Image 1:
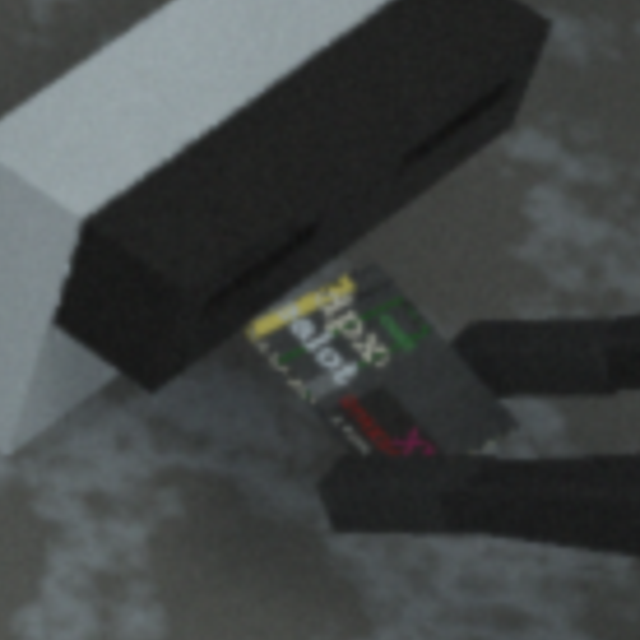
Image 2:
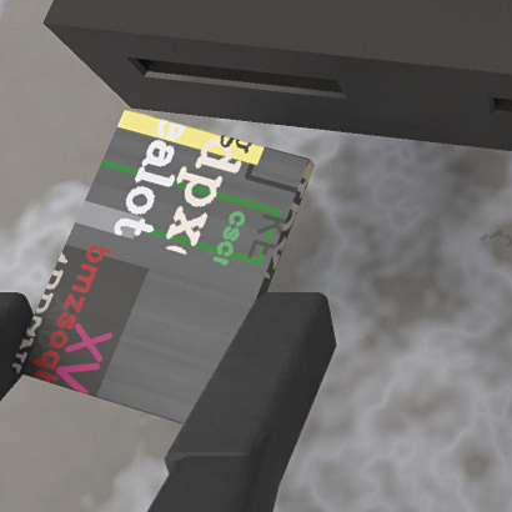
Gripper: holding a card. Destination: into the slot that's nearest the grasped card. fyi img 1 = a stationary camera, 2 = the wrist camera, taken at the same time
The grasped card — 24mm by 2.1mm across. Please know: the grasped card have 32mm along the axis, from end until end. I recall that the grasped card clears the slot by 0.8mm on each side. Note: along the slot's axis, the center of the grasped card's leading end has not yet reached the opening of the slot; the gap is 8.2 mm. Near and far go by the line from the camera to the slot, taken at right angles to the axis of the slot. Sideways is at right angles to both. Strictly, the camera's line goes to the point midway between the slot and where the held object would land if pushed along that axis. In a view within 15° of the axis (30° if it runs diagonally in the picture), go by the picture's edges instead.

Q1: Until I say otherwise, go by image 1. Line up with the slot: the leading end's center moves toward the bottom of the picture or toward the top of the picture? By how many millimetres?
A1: 0 mm
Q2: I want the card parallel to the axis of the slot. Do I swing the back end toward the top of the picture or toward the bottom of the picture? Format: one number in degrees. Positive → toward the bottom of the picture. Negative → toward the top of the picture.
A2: -13
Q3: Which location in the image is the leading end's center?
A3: (310, 296)
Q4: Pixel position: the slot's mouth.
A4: (262, 267)
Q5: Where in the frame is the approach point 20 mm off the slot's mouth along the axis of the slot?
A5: (374, 344)
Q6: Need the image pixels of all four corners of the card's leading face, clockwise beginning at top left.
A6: (250, 323), (374, 260), (369, 269), (244, 332)
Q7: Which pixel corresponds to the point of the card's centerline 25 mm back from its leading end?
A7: (423, 425)
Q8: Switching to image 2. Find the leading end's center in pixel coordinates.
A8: (220, 135)
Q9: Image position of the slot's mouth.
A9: (238, 78)
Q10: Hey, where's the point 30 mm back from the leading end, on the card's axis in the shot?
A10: (119, 382)
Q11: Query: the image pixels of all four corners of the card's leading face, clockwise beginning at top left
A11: (125, 108), (309, 158), (315, 163), (135, 114)
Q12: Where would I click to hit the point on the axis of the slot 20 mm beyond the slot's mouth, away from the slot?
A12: (187, 227)
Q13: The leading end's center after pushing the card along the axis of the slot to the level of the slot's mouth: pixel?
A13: (240, 77)
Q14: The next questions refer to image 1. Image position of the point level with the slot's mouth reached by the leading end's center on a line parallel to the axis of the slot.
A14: (264, 265)
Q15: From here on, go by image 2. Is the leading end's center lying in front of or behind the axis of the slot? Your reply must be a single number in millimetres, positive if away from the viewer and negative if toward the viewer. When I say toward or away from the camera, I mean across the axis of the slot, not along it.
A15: 0
